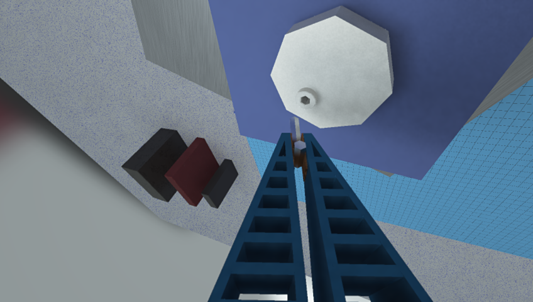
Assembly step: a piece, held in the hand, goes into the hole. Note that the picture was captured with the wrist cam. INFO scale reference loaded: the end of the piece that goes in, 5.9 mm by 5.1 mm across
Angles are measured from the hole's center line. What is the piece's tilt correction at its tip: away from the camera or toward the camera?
The tip needs 8° toward the camera.
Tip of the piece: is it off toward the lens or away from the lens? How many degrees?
Away from the lens, 8°
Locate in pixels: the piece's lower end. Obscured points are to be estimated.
(293, 119)
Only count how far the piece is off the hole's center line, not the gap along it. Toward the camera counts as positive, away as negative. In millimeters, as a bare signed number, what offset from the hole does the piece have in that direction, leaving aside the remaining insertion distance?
-7.9
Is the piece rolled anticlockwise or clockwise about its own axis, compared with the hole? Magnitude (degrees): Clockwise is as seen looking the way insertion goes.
Unclear from this view: probably between 30° clockwise and 1° clockwise. A closer look or another angle would help.
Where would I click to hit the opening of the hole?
(305, 100)
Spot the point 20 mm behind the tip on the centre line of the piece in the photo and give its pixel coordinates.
(296, 144)
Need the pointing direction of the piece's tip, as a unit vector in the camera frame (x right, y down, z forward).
[0.01, -0.74, 0.67]
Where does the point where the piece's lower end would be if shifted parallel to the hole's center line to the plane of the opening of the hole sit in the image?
(299, 109)
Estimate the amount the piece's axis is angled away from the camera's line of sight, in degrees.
40
